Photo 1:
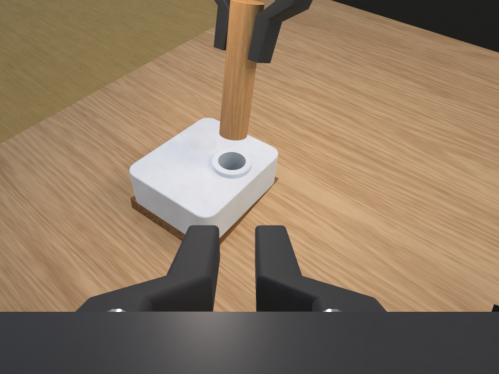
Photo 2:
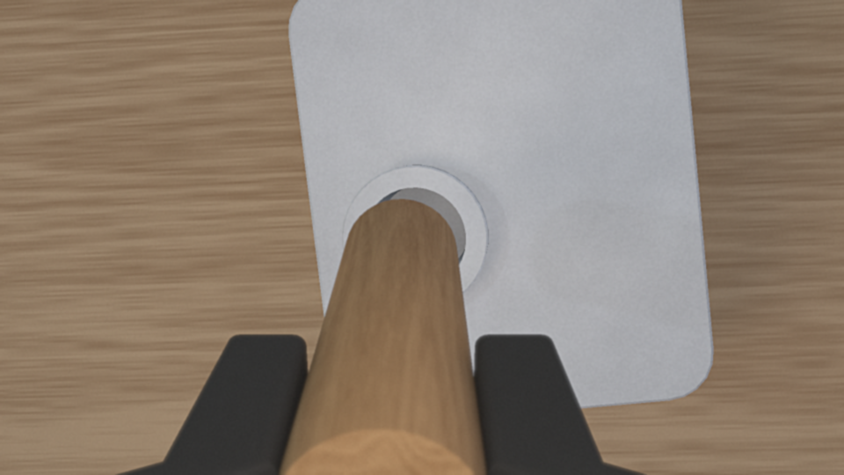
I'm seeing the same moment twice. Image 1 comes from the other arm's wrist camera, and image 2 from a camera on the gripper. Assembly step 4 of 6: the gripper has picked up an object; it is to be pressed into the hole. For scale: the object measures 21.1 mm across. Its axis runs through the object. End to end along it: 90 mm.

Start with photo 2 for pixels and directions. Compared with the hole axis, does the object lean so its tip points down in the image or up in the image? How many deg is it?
Up, 11 deg

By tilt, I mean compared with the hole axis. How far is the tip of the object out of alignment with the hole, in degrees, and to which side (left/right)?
5 degrees, left
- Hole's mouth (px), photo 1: [231, 160]
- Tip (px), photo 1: [233, 134]
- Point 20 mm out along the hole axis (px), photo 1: [232, 140]
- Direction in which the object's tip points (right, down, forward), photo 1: [-0.12, 0.83, 0.55]
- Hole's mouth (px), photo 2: [414, 239]
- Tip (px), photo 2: [401, 253]
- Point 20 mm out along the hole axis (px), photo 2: [405, 248]
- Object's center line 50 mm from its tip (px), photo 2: [393, 360]
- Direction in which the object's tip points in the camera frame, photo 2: [0.00, -0.27, 0.96]
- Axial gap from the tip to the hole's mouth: 26 mm
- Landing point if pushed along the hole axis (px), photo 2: [413, 240]
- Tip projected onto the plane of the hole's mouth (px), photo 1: [232, 160]
